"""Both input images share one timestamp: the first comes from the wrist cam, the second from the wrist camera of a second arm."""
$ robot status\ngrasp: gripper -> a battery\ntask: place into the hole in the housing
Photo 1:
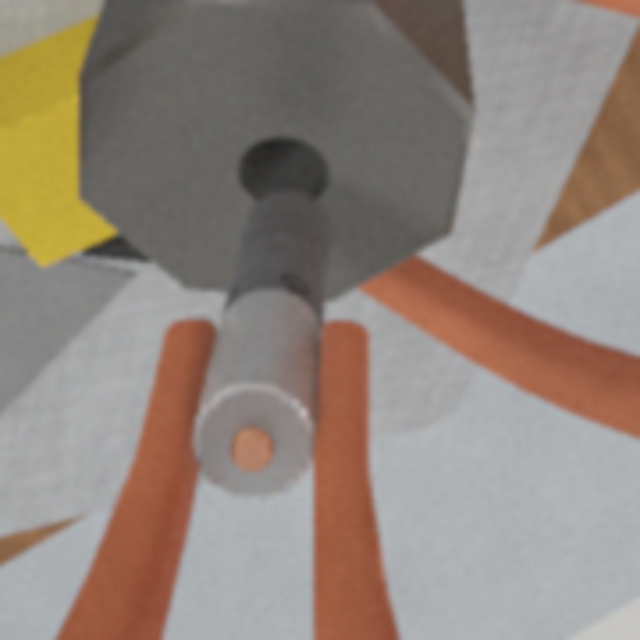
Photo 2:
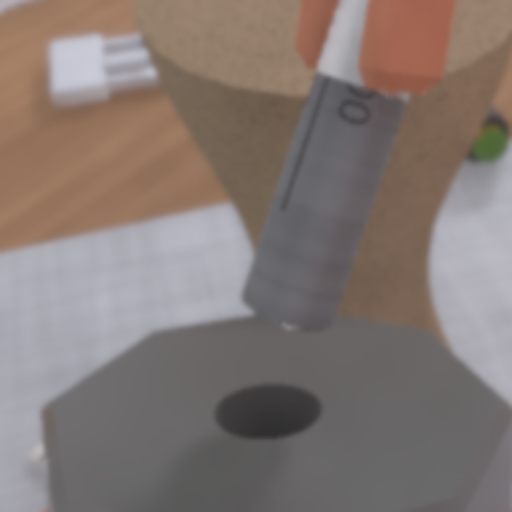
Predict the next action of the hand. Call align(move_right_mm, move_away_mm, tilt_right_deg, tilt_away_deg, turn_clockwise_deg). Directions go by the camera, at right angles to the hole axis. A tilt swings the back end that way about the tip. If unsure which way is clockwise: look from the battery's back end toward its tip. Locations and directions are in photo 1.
align(-1.2, 1.8, 2, 21, 0)
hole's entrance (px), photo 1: (283, 173)
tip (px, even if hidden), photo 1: (287, 230)
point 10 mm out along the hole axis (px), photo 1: (278, 230)
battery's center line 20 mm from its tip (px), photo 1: (274, 309)
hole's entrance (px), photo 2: (268, 410)
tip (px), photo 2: (285, 314)
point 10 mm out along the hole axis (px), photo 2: (266, 327)
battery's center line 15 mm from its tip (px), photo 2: (328, 184)
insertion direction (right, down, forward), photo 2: [0.00, 0.98, 0.20]
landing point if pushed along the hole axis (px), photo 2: (287, 411)
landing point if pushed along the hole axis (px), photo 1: (293, 163)
